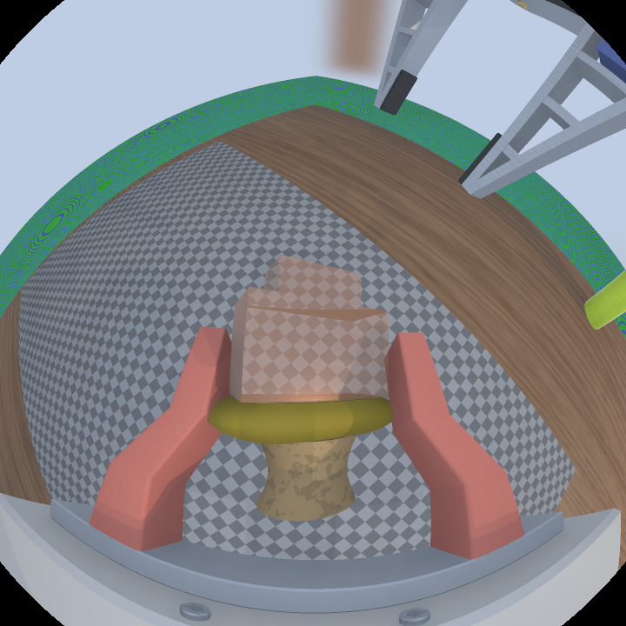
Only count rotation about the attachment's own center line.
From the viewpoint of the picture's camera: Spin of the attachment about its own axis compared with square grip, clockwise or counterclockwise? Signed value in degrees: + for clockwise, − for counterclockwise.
+27

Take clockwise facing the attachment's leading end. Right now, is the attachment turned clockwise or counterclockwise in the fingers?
Counterclockwise

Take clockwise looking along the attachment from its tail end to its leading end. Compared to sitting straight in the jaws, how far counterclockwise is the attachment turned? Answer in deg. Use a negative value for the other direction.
-27

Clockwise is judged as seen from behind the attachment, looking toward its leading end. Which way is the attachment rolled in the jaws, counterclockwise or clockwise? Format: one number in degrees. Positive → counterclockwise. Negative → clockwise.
-27
